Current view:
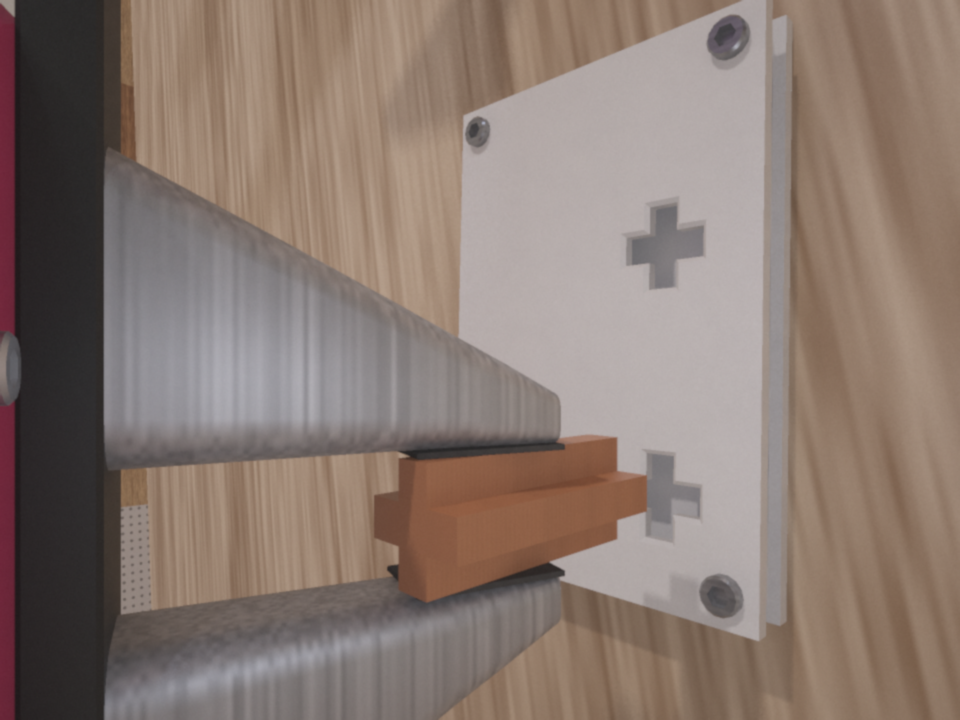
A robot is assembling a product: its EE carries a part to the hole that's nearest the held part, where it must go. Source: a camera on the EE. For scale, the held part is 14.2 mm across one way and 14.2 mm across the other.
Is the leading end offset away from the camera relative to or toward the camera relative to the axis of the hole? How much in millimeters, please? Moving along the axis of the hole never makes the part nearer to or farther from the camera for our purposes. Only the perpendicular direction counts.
toward, 5 mm
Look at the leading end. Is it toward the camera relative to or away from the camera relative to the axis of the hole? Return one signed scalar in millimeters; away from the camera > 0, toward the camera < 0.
-5
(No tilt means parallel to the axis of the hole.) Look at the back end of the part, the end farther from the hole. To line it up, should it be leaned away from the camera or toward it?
Toward it
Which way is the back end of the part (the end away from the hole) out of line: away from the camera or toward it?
Away from the camera
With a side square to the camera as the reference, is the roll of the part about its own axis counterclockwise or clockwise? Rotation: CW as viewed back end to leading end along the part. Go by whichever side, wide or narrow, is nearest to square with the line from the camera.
clockwise
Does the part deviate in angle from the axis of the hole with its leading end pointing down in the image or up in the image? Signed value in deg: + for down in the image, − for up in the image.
-1
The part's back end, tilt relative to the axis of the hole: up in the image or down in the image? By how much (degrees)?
down, 1°
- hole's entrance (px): (657, 497)
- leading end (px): (602, 485)
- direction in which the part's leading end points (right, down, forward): [0.73, 0.00, 0.68]
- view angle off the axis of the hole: 30°
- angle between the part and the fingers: 17°
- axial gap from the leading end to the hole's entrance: 21 mm
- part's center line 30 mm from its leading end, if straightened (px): (445, 515)
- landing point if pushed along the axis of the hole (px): (675, 472)
